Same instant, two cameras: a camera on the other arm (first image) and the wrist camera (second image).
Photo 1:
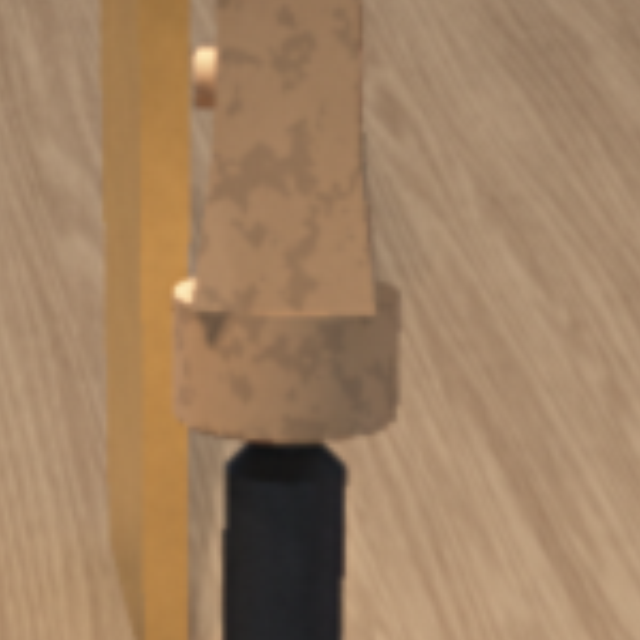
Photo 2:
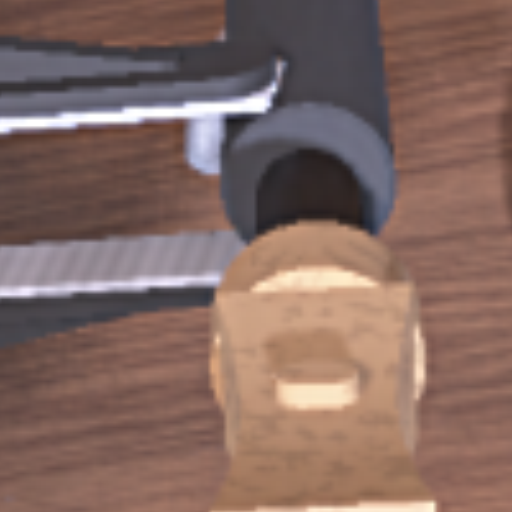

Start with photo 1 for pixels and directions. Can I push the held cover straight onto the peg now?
Yes. It's lined up and straight, so slide it straight on.
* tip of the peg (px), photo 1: [285, 440]
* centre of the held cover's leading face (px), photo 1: [285, 415]
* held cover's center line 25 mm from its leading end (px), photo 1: [290, 63]
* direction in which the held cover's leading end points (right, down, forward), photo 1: [-0.01, 0.96, 0.29]
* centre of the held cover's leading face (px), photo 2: [316, 316]
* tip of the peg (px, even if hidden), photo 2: [312, 307]
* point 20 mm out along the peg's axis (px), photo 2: [317, 422]
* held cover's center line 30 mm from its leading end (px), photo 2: [323, 497]
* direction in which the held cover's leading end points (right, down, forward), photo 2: [0.02, -0.41, 0.91]
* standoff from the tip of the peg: 2 mm
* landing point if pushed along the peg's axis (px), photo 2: [315, 306]
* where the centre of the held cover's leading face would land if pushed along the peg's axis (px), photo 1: [284, 439]
